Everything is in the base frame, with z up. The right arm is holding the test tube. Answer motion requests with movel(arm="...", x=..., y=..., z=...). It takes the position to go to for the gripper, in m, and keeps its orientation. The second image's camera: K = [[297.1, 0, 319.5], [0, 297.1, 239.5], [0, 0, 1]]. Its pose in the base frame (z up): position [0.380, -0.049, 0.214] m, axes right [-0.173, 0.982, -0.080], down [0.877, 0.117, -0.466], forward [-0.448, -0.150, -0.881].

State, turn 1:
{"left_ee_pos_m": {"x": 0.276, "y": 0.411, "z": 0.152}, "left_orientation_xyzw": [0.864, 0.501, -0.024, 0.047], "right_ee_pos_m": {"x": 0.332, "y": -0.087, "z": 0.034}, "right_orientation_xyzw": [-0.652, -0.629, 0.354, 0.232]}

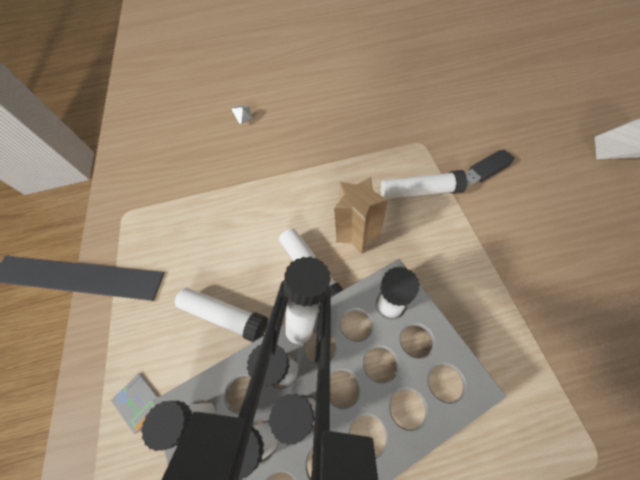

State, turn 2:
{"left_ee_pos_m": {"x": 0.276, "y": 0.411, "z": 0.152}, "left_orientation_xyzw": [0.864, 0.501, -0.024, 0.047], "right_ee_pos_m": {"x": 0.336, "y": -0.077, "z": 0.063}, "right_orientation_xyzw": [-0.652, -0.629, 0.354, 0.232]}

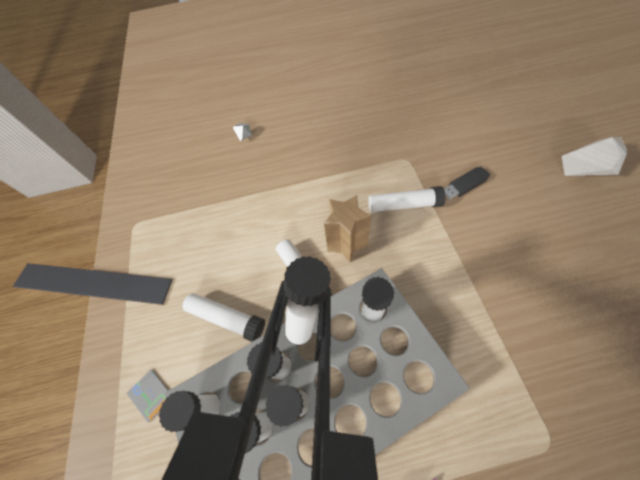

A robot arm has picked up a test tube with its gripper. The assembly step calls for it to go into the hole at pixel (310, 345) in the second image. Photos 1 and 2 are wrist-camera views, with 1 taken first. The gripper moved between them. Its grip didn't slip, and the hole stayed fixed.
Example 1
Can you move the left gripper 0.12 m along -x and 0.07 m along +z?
movel(arm="left", x=0.156, y=0.411, z=0.222)

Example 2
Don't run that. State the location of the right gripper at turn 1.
{"x": 0.332, "y": -0.087, "z": 0.034}
